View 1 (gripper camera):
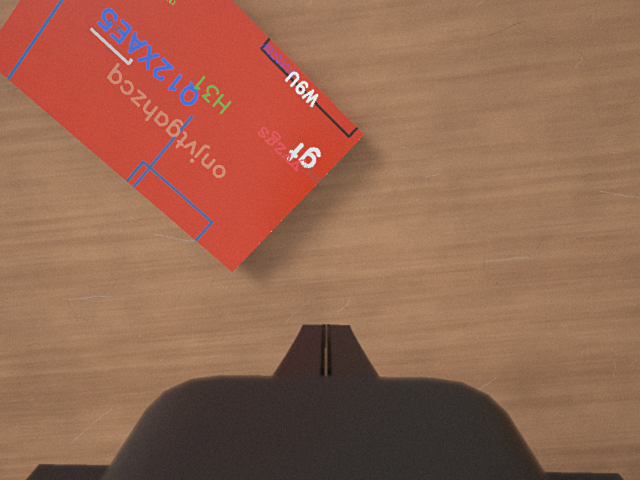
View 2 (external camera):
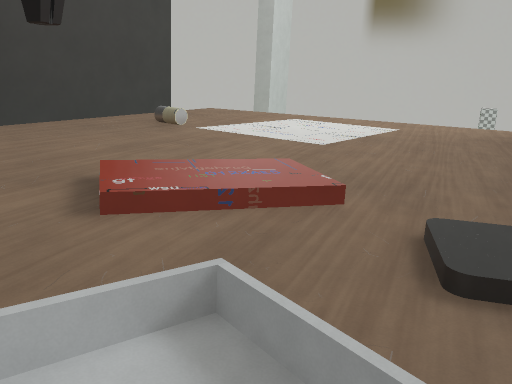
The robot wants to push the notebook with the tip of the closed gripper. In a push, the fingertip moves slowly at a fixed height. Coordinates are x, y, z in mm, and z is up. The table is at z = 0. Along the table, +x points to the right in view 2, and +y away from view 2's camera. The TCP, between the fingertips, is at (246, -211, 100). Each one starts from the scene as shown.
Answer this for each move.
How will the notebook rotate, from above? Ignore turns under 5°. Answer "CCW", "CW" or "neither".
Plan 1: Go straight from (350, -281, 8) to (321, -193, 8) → CW
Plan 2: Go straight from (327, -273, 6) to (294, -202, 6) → CW
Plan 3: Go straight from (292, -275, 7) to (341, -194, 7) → CW
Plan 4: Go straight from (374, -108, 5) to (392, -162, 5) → CW
